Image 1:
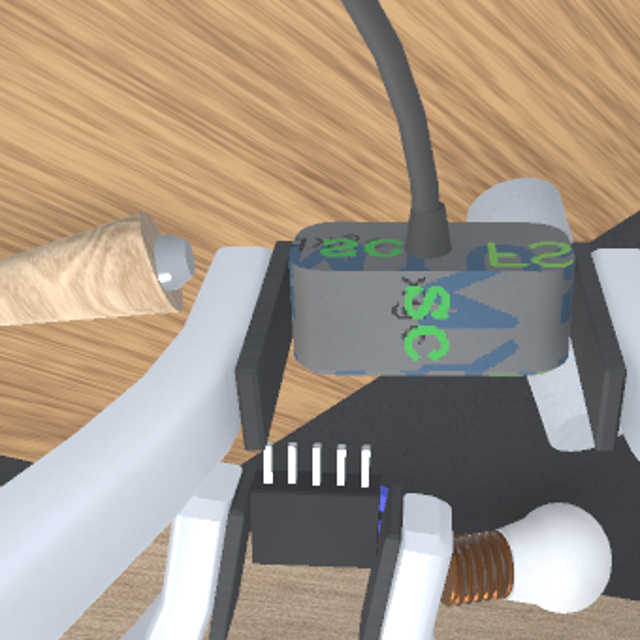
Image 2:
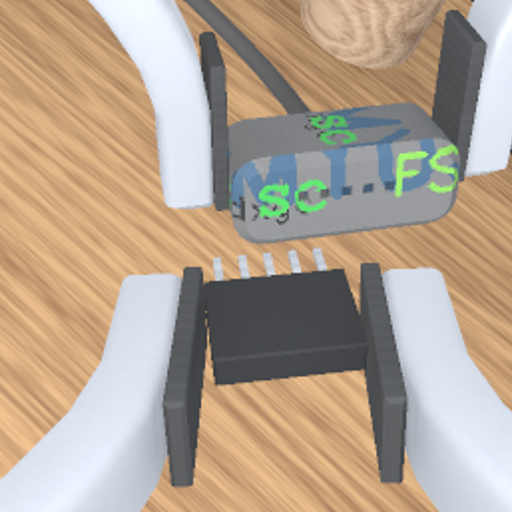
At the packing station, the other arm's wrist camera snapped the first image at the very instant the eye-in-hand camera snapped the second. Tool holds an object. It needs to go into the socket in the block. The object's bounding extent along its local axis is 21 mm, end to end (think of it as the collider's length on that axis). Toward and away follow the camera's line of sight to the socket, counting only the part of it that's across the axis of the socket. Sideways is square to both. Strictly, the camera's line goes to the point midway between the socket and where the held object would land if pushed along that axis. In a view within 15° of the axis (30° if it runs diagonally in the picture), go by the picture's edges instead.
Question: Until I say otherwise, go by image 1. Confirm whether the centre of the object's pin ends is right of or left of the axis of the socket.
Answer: Left

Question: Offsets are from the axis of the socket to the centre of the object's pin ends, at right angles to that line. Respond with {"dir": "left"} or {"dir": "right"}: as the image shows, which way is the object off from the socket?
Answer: {"dir": "left"}

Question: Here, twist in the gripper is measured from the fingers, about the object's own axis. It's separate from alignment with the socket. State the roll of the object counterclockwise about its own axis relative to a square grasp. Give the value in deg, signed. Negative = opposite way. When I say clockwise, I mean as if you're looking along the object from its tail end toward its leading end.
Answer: -0.9

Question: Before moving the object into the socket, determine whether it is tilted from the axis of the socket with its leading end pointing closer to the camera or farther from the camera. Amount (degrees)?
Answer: Closer, 4.8 degrees

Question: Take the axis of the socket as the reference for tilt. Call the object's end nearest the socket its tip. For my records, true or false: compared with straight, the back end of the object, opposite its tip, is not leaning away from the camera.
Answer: False

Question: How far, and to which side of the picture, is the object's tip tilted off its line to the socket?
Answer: 2.7° to the right
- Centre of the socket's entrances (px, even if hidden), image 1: [427, 354]
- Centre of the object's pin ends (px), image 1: [317, 445]
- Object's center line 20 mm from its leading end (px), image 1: [316, 548]
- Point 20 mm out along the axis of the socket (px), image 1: [427, 474]
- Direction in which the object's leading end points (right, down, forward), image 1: [0.07, -0.92, -0.39]
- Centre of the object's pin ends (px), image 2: [266, 255]
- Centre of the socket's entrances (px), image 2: [347, 191]
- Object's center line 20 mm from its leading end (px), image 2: [290, 357]
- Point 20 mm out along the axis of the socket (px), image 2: [386, 261]
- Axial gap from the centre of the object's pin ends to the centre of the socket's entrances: 15 mm
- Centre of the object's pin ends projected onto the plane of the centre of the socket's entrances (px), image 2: [248, 203]
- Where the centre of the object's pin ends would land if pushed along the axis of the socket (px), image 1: [313, 354]
